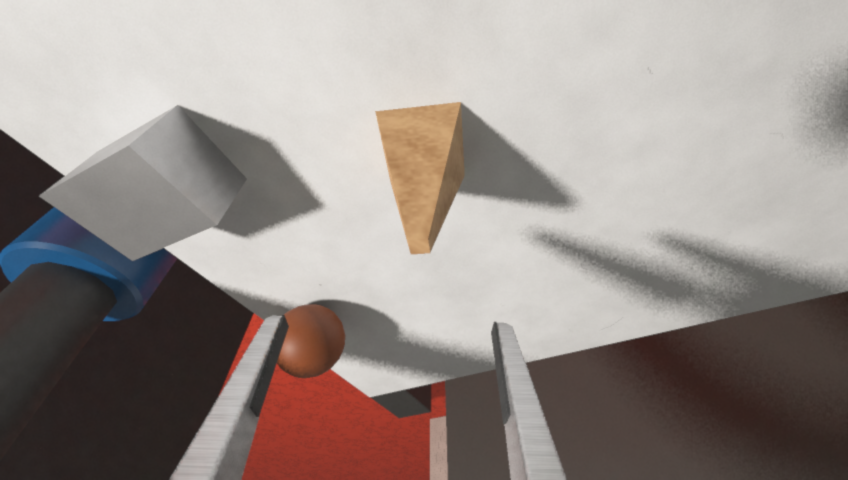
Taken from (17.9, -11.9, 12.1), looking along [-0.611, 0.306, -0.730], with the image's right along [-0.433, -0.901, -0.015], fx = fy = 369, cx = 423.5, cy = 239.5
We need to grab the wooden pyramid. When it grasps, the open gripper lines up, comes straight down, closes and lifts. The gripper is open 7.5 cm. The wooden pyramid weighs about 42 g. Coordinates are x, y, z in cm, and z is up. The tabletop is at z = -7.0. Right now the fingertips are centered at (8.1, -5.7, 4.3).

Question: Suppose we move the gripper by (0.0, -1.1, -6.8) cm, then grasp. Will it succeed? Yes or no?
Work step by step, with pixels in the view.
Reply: Open fingertips: (343, 198) and (496, 203)
Their height above the table: 4.5 cm
Way in: clear.
The fingers overlap it by 3.8 cm from their tips.
Width at the pads: 2.5 cm
Once gripped, the pads press on it about 15° from head-on.
Weight: about 42 g
Center of mass: (421, 169), 0.6 cm horizontally from the middle of where it's gripped
The pads can hold that.
Answer: Yes

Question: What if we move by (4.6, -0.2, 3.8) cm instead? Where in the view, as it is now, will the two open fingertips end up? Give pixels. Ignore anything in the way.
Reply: (97, 354) and (451, 364)
